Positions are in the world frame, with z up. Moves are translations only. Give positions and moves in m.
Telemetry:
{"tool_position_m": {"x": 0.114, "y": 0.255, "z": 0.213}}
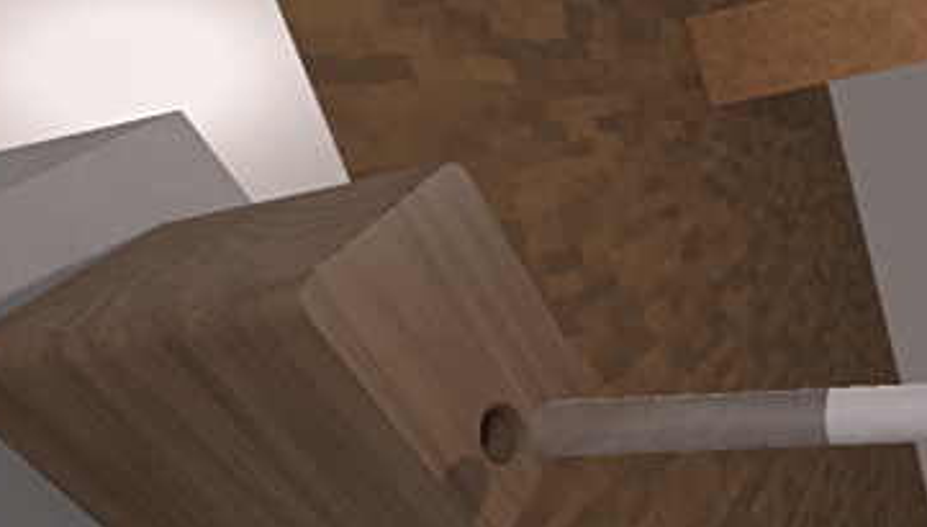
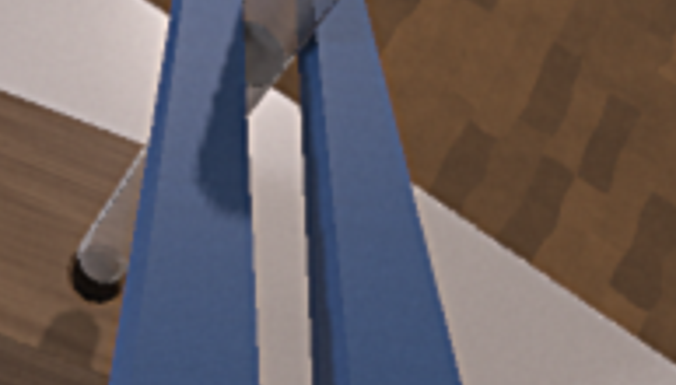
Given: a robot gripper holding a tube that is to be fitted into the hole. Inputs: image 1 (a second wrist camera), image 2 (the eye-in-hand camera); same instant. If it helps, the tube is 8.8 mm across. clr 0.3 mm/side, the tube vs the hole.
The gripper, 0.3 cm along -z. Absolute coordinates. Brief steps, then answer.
Now at {"x": 0.114, "y": 0.255, "z": 0.213}
Move by {"x": 0.000, "y": 0.000, "z": -0.003}
x: 0.114 + 0.000 = 0.114
y: 0.255 + 0.000 = 0.255
z: 0.213 - 0.003 = 0.210
Answer: {"x": 0.114, "y": 0.255, "z": 0.210}
